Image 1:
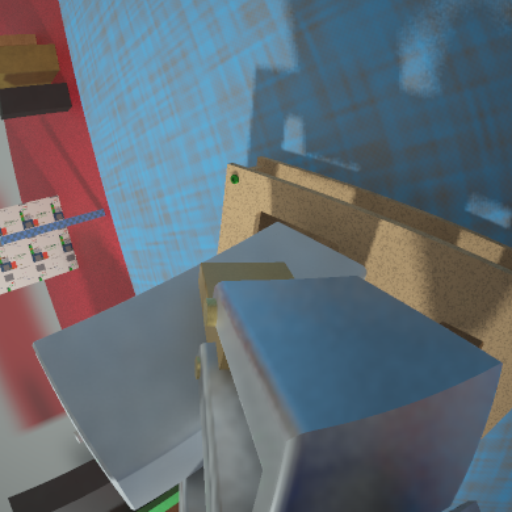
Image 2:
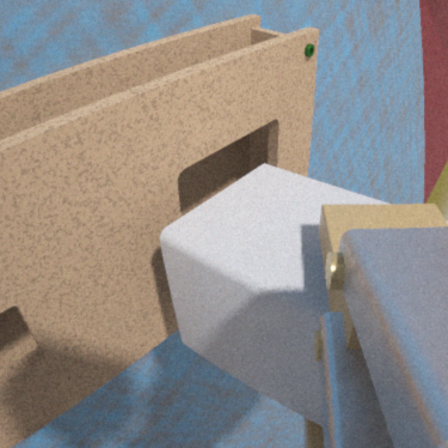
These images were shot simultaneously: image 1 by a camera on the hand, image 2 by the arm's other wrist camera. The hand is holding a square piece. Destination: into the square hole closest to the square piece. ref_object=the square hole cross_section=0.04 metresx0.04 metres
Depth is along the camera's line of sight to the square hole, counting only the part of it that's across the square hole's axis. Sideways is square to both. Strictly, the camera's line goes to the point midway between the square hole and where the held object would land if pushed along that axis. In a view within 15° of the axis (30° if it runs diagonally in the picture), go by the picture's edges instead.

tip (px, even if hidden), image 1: [307, 285]
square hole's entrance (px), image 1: [286, 268]
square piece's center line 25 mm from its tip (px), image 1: [266, 319]
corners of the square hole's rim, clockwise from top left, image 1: [256, 209], [340, 245], [313, 325], [243, 285]
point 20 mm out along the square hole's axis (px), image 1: [258, 287]
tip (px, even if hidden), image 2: [223, 254]
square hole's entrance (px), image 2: [234, 201]
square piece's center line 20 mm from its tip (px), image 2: [286, 284]
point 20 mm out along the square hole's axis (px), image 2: [289, 231]
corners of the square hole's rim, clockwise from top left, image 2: [176, 173], [279, 116], [274, 220], [190, 285]
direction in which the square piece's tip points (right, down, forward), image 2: [-0.81, -0.21, 0.54]
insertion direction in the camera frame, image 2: [-0.78, -0.31, 0.54]
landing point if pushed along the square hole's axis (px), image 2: [198, 238]
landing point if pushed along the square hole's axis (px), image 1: [319, 275]
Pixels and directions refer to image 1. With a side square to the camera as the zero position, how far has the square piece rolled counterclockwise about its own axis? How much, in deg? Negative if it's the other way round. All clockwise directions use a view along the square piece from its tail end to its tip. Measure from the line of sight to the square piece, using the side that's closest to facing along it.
25
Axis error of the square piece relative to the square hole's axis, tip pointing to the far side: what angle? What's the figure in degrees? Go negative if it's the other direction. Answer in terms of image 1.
-6
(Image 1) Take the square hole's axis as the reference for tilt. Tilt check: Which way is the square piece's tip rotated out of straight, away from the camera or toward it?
The tip is rotated 6° toward the camera.
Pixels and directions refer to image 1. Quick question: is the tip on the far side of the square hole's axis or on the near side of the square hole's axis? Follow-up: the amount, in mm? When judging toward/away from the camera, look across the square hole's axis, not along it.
11 mm to the near side
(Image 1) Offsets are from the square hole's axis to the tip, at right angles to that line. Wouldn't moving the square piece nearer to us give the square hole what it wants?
No
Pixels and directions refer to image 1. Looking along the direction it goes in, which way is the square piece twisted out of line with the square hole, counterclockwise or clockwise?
It's twisted 2° clockwise out of line.
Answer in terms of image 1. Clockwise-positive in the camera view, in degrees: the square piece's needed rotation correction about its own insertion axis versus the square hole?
-2°
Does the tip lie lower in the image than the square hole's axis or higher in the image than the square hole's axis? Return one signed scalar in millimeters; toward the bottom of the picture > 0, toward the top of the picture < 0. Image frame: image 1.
11
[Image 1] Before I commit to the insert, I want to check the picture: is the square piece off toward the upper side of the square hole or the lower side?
It's off toward the lower side in the picture.
